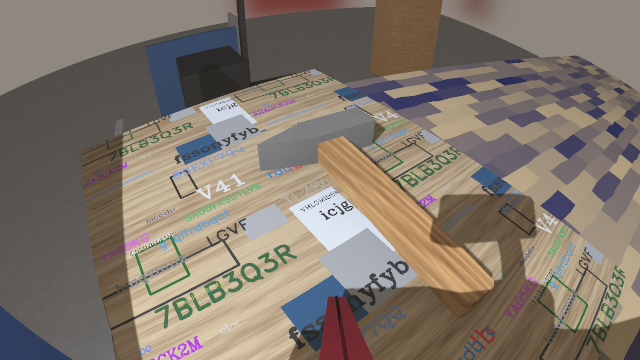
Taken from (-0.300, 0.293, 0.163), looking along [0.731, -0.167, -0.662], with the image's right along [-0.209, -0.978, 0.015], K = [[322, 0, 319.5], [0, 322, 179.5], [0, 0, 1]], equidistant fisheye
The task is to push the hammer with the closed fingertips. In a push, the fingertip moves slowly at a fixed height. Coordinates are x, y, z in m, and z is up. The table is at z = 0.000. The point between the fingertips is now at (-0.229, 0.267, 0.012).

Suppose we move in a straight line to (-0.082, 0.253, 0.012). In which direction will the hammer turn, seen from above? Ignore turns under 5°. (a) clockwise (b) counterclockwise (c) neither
a

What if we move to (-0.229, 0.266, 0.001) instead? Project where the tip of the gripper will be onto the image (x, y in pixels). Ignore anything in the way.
(336, 313)

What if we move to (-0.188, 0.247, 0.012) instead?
(352, 236)
